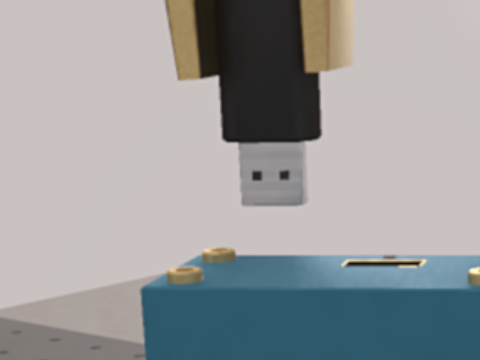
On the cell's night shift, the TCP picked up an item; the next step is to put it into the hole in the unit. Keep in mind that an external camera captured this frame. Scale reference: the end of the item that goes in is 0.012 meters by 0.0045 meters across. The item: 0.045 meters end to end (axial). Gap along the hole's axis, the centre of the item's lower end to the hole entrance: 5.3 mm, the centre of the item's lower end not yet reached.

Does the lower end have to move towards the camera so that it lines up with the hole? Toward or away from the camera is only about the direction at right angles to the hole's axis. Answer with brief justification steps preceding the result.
Lower end at [275, 204], hole at [383, 263]
Gap along the axis ≈ 5.3 mm
Pushed straight in, it lands at [276, 231]
Its miss has a component of 35.2 px away from the camera
Scale that way ≈ 0.92 px/mm
Offset = 35.2 / 0.92 = 38.3 mm
Answer: yes
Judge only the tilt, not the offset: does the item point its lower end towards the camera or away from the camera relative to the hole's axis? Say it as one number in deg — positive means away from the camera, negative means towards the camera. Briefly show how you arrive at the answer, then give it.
If it were straight, the item would be seen about 82° from end-on
It's seen about 83° from end-on
Its top leans 83 - 82 = 1° away from the camera, so its lower end points towards the camera
Answer: -1
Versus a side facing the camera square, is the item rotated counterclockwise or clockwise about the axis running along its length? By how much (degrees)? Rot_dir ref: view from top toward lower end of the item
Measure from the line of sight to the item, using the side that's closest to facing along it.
15° clockwise
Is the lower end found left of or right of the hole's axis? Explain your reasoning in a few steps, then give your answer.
Lower end at [275, 204], hole at [383, 263]
Gap along the axis ≈ 5.3 mm
Pushed straight in, it lands at [276, 231]
Its miss has a component of 105.5 px left
Scale that way ≈ 5.63 px/mm
Offset = 105.5 / 5.63 = 18.7 mm
Answer: left
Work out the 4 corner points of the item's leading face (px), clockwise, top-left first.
[241, 206], [247, 202], [308, 202], [303, 205]
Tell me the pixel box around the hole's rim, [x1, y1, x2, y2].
[343, 260, 423, 266]
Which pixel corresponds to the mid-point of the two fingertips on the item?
[268, 72]
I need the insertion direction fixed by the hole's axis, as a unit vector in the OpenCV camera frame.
[0.04, 0.97, 0.25]
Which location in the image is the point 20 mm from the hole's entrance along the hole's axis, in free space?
[380, 140]
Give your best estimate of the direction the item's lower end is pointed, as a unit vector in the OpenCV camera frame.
[0.04, 0.97, 0.24]
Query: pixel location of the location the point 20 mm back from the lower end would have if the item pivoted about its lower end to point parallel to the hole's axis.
[269, 97]
